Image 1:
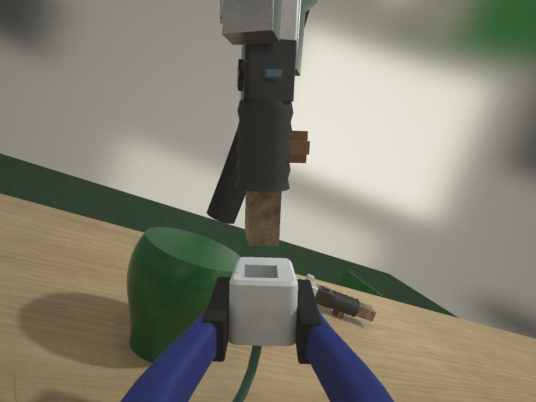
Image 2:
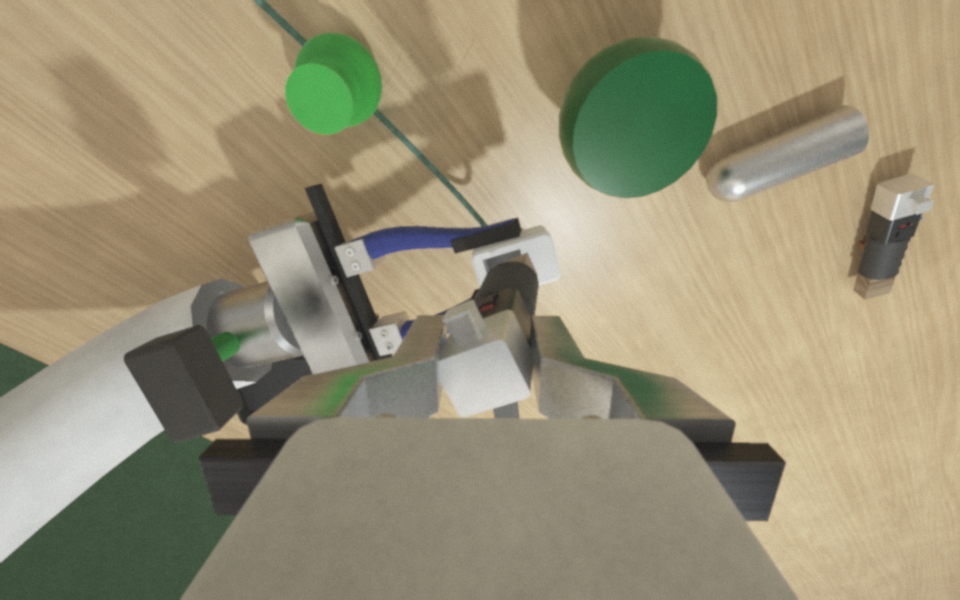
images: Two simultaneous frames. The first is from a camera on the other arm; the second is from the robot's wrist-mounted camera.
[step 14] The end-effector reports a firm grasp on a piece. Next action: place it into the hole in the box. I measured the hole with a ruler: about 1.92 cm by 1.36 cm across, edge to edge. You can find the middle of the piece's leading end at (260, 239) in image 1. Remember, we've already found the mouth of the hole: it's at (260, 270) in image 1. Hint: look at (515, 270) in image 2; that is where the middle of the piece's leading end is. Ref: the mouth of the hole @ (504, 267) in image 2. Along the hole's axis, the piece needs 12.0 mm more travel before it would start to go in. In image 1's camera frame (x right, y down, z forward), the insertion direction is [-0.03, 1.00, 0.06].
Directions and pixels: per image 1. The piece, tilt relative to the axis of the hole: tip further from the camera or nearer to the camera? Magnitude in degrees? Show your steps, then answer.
Tip at (260, 239)
50 mm back along its center line: (265, 114)
If it were straight, that would be at (264, 116)
The difference has a component of 3.8 px nearer to the camera
At about 0.49 px/mm, that's 3.8 / 0.49 = 7.8 mm
Its rear end leans asin(7.8 / 50) = 9° that way, so its tip points further from the camera
Answer: 9 deg further

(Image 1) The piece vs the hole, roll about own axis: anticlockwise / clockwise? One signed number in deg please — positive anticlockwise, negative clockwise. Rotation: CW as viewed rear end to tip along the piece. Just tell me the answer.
9

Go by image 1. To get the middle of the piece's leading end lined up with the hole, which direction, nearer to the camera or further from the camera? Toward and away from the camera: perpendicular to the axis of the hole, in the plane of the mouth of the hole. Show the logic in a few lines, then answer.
Image 1: tip at (260, 239), hole at (260, 270)
Image 2: tip at (515, 270), hole at (504, 267)
Let g be the gap along the axis, d the offset away from image 1's camera, and s the offset to the right in image 1
s ≈ -0.2 mm
In image 1 it looks 12.8 mm out along the axis: 0.97 g + 0.26 d = 12.8
In image 2 it looks 4.7 mm across the axis (right is positive): 0.99 d + 0.17 s = 4.7
Solving: g = 11.9 mm, d = 4.8 mm
Answer: nearer

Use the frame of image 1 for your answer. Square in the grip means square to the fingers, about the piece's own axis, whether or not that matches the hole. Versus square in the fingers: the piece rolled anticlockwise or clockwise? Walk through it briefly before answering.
Across its tip, its midline runs from (247, 239) to (274, 239)
Square in the fingers, that would run from (248, 237) to (274, 241)
So it's rolled about 26° anticlockwise
Answer: anticlockwise

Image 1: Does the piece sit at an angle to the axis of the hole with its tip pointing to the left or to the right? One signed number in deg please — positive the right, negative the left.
0

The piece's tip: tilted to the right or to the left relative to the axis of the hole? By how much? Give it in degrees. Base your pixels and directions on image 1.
0 deg
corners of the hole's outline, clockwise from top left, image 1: (245, 264), (276, 265), (278, 278), (241, 277)
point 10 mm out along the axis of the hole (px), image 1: (261, 246)
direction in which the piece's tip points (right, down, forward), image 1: [-0.04, 0.98, 0.21]
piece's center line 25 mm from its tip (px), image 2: (509, 288)
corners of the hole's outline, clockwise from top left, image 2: (482, 259), (520, 248), (527, 274), (490, 285)
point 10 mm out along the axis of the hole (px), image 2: (505, 272)
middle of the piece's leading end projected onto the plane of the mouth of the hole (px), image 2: (514, 264)
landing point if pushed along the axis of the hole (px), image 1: (260, 267)
